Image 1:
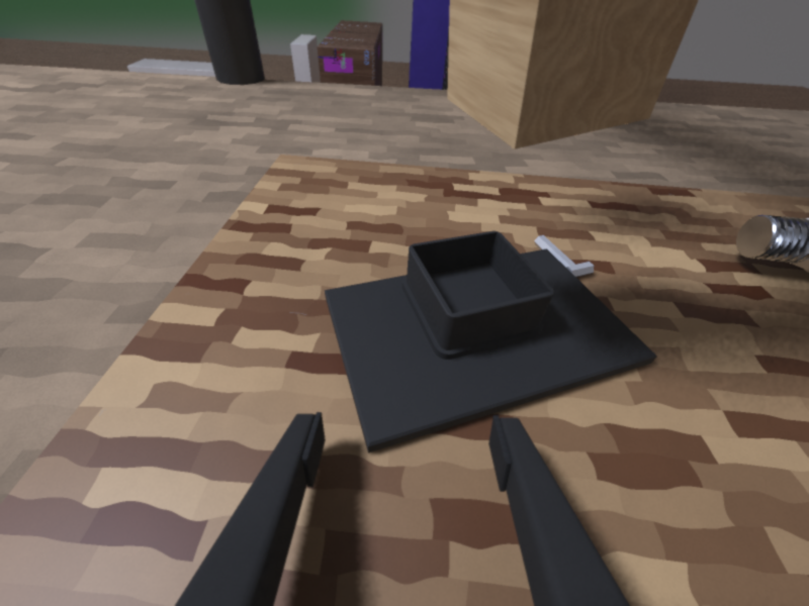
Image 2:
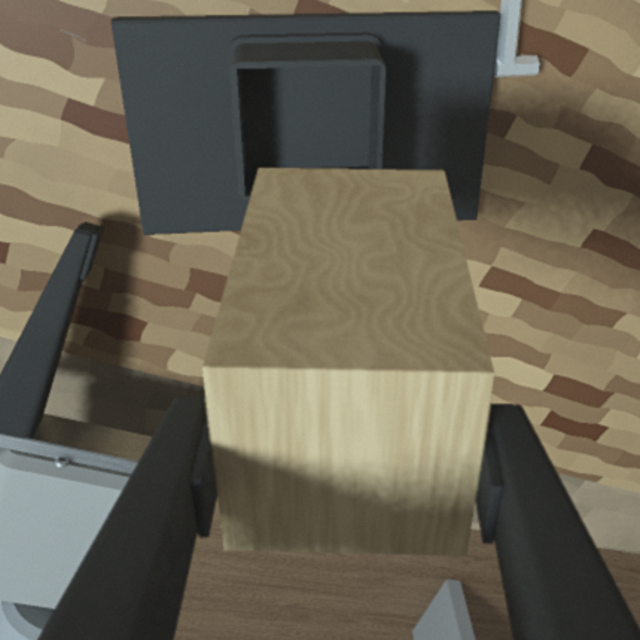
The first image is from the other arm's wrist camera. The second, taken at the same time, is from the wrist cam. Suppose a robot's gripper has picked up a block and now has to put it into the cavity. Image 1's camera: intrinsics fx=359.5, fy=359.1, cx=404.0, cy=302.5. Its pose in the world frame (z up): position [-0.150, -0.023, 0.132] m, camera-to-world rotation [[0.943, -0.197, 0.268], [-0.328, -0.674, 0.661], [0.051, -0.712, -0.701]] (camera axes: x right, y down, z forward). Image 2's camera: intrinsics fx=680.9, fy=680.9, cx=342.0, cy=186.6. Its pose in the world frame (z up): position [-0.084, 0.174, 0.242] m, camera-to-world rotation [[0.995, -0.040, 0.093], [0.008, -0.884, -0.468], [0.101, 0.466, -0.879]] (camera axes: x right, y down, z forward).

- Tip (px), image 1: [539, 108]
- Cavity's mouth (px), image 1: [477, 267]
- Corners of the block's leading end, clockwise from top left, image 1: [447, 99], [557, 78], [649, 118], [514, 149]
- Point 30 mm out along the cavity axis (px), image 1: [492, 207]
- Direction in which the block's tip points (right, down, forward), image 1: [0.06, 0.68, 0.73]
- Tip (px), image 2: [350, 246]
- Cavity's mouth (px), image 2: [310, 133]
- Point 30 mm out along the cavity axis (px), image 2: [316, 173]
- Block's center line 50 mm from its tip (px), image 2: [347, 393]
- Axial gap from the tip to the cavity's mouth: 65.9 mm
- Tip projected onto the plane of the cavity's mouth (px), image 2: [328, 140]
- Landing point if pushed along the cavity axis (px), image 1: [492, 269]
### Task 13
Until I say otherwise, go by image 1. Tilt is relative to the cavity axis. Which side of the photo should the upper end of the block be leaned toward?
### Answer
The right.
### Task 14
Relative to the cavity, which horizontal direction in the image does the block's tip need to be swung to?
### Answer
Left
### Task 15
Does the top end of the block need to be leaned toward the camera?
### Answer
No
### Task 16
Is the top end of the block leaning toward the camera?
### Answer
Yes
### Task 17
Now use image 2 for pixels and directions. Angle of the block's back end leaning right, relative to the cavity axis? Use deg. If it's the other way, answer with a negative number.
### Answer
-7
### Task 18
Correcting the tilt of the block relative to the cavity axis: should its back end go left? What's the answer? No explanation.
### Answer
No
